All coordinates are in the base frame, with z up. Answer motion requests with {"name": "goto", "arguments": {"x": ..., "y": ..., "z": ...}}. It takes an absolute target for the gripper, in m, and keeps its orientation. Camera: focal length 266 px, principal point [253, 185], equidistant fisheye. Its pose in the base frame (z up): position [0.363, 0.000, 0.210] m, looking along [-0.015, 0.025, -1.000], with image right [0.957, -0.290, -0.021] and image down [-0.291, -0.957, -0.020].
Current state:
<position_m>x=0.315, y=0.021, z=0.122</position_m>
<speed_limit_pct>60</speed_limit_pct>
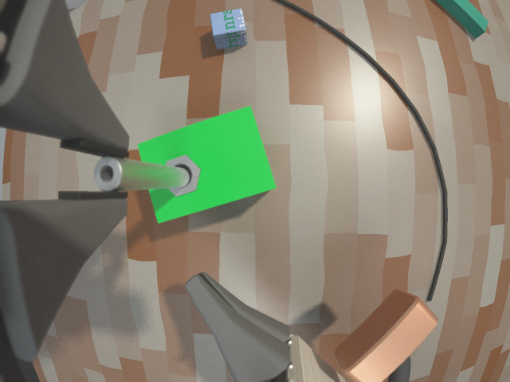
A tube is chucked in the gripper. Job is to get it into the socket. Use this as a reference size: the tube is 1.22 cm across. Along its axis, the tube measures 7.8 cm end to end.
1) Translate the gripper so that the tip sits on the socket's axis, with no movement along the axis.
{"name": "goto", "arguments": {"x": 0.315, "y": 0.022, "z": 0.122}}
